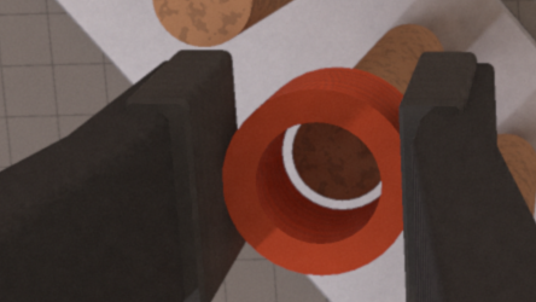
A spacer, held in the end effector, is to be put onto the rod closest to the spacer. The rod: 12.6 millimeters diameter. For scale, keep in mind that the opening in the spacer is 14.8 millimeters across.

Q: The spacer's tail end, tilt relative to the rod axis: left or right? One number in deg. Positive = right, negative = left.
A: 0

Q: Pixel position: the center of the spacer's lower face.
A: (340, 153)

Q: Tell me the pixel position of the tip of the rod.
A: (340, 153)

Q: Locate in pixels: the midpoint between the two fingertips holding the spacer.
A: (331, 150)

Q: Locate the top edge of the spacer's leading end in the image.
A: (338, 66)

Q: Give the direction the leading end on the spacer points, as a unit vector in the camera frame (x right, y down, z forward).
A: [0.02, -0.16, 0.99]

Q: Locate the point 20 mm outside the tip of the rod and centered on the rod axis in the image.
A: (306, 200)

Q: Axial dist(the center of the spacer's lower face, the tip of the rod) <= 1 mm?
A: yes

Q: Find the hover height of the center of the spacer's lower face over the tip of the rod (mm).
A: 0.2

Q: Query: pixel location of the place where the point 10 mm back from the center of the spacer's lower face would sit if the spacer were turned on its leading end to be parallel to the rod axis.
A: (324, 175)

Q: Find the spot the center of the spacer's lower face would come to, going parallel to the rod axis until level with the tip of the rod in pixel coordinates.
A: (340, 153)
